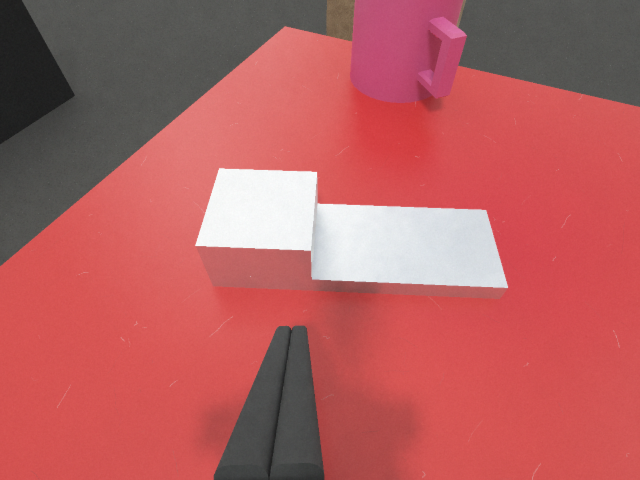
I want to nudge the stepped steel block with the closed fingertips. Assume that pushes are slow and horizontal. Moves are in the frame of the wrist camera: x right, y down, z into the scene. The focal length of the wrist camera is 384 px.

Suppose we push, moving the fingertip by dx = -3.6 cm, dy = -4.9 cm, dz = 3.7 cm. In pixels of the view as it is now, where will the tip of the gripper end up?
[227, 224]

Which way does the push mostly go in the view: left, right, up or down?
up

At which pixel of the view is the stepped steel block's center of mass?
[316, 236]

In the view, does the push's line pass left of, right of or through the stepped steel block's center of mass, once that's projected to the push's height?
Left of it

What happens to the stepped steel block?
It slides, and turns clockwise by about 15° (seen from above).
